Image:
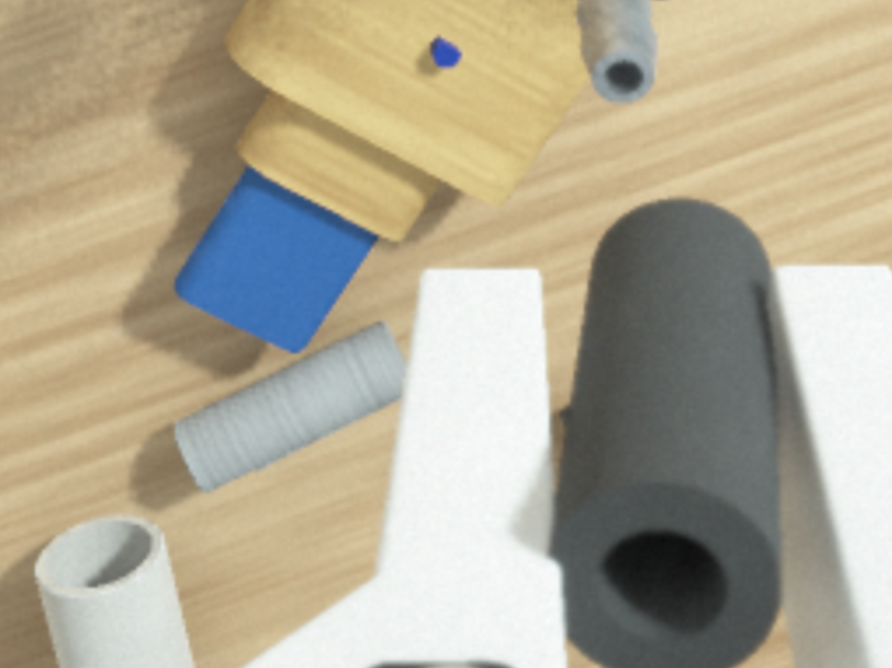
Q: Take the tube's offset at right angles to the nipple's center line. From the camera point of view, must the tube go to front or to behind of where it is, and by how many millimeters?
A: To front, 0.8 mm

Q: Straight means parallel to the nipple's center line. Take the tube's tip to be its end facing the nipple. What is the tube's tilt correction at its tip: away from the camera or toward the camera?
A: The tip needs 12° toward the camera.

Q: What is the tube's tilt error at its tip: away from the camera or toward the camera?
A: The tip is off by 12° away from the camera.

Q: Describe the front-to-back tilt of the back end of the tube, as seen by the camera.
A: Leaning toward the camera

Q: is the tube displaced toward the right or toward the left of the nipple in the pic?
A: toward the right

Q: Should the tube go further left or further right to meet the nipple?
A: left

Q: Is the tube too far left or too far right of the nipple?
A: right

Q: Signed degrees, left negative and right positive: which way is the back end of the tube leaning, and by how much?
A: -6°
